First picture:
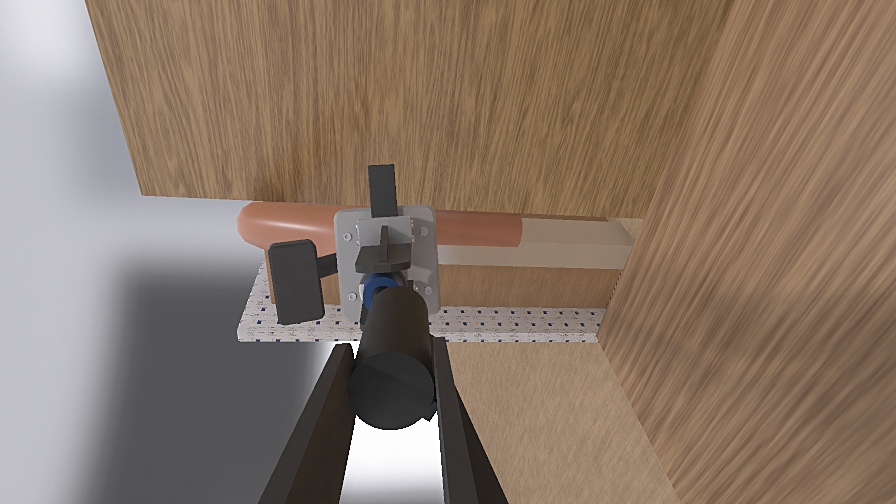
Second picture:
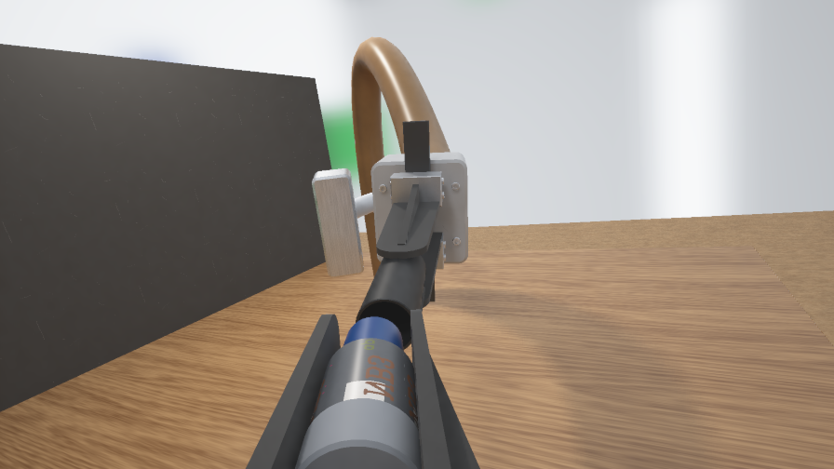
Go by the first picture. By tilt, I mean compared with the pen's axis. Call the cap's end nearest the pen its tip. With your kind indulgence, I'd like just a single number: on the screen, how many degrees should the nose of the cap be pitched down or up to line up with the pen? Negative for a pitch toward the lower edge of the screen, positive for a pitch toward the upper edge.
-7°
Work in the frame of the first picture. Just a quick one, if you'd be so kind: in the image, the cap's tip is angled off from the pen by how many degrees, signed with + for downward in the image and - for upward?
-7°
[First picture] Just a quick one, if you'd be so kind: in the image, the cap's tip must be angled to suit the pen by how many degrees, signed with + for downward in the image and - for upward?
+7°
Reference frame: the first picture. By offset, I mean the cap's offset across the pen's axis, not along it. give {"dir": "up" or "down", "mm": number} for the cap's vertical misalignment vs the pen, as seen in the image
{"dir": "down", "mm": 2}
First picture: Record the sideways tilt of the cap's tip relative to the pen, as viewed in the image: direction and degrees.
Right, 3°
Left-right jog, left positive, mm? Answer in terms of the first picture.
5 mm
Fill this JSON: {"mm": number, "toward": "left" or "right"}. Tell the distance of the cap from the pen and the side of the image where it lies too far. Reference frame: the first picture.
{"mm": 5, "toward": "right"}
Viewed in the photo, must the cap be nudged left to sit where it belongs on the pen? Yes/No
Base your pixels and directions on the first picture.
Yes
